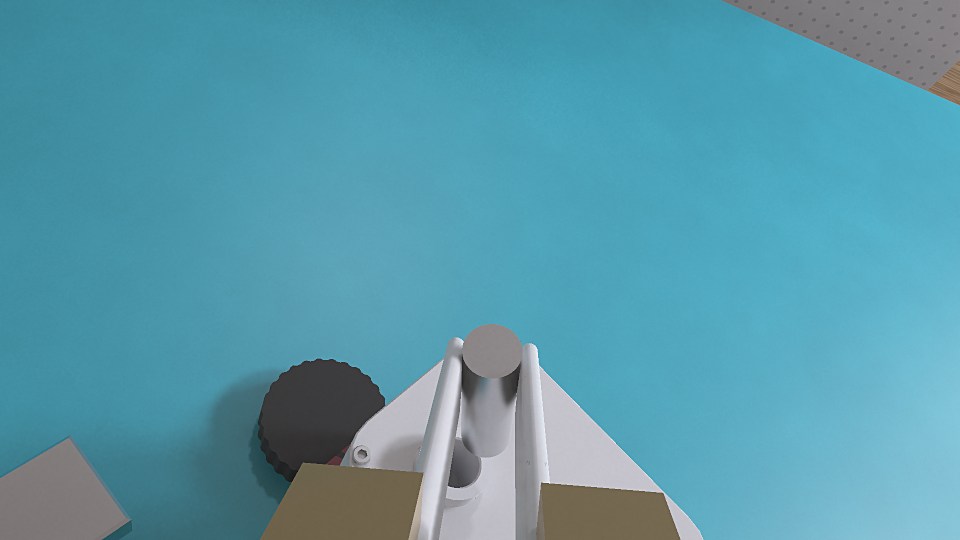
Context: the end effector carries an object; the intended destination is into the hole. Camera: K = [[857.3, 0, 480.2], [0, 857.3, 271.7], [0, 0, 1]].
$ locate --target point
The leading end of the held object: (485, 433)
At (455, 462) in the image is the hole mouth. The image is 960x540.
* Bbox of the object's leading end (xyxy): [461, 410, 510, 457]
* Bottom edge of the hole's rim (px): (455, 487)
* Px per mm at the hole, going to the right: 4.2
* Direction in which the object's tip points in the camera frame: [-0.02, 0.53, 0.85]
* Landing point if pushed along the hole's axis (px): (468, 454)
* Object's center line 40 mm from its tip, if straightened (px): (553, 354)
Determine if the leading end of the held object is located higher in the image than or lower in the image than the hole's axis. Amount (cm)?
Higher, 0.23 cm
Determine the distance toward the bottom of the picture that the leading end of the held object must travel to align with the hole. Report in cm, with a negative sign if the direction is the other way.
0.23
